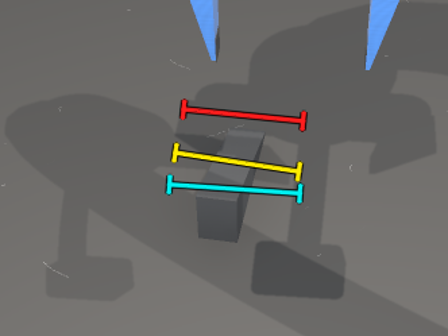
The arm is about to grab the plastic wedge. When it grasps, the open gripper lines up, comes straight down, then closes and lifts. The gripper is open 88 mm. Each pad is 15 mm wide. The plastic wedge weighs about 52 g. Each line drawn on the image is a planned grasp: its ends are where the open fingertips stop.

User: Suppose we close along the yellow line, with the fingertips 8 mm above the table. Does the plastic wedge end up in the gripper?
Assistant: Yes
